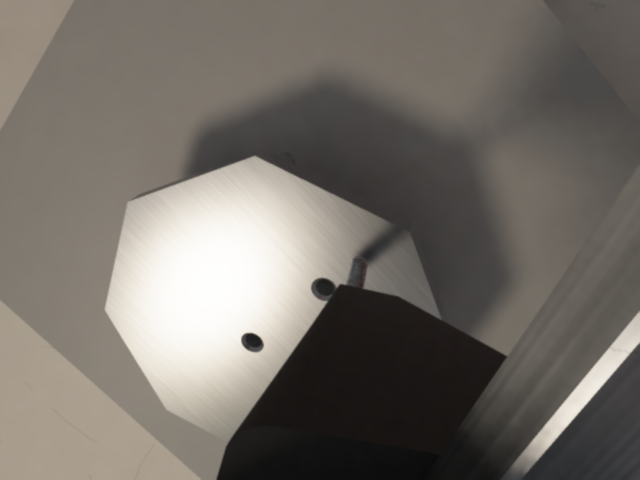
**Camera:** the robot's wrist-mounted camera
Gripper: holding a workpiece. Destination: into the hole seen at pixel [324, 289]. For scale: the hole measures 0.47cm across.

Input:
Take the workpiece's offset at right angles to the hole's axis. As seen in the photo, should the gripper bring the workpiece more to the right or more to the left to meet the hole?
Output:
It should bring it more to the left.

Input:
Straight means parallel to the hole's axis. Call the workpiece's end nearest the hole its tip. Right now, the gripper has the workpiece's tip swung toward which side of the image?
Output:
Left

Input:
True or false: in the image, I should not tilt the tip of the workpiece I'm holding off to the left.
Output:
True

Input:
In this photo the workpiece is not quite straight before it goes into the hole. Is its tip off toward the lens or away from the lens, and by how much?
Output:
Away from the lens, 6°

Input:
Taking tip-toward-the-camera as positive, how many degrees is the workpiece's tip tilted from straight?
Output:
-6 degrees

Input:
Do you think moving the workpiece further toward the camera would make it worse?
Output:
Yes

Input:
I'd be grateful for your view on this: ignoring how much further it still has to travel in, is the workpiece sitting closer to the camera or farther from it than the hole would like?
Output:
closer
